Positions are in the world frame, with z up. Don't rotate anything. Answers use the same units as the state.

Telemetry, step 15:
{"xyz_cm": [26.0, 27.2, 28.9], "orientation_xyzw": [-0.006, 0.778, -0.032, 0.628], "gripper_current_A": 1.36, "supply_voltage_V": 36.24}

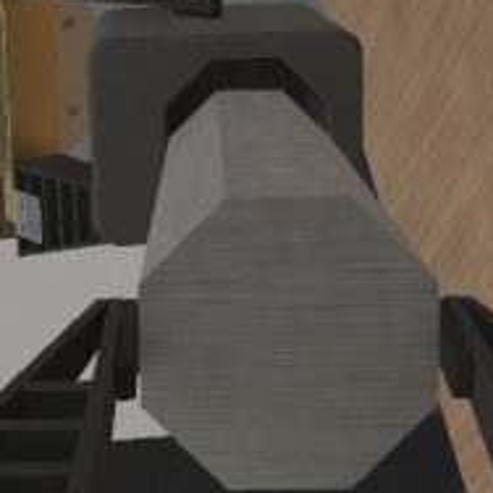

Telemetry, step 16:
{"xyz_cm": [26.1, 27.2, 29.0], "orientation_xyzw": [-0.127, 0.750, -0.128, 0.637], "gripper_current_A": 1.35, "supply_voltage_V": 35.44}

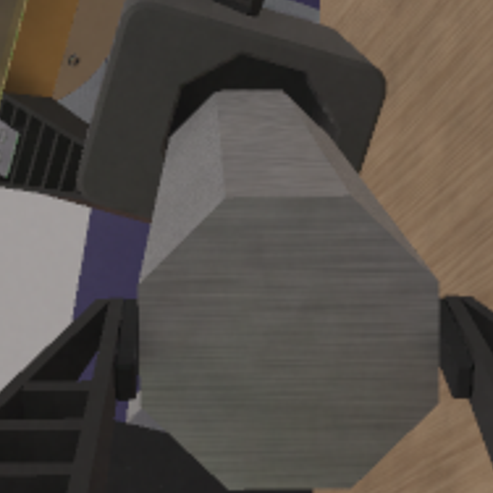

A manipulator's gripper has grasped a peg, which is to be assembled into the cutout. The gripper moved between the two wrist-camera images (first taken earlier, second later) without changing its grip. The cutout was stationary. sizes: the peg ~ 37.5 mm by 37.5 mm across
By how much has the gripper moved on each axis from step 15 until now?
[0.1, 0.0, 0.1]
